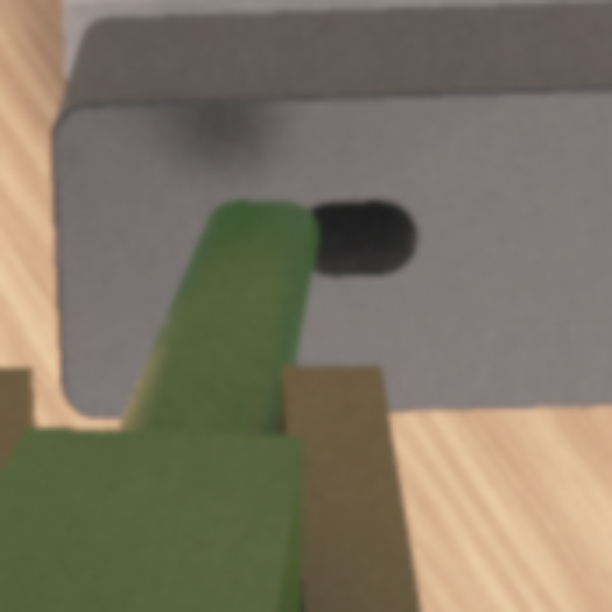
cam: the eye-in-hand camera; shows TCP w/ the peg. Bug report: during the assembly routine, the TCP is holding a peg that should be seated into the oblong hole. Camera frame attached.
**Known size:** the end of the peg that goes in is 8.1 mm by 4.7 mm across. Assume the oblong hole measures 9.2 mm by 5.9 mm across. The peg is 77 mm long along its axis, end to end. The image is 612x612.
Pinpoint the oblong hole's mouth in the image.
(356, 238)

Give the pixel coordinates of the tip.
(261, 233)

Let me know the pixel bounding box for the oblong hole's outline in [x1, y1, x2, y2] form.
[295, 199, 417, 277]

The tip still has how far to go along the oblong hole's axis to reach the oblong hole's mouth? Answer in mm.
Unclear when looking along the axis: about 2 to 16 mm. A side view would help.

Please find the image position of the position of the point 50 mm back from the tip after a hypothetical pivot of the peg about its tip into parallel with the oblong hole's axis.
(331, 497)

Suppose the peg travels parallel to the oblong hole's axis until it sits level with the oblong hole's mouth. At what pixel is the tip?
(255, 210)

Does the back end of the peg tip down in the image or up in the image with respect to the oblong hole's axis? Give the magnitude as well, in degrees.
down, 1.5°

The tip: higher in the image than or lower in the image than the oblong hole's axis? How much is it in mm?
higher, 2.1 mm

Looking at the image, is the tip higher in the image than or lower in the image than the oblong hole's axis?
higher

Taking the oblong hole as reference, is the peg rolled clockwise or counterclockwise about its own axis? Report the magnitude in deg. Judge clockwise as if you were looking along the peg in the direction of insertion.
clockwise, 1.3°

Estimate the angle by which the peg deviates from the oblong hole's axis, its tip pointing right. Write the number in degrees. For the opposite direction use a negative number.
+7.7

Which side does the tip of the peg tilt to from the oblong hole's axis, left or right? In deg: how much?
right, 7.7°

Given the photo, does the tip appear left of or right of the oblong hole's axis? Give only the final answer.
left

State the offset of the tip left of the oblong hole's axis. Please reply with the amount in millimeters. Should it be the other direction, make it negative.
+7.6
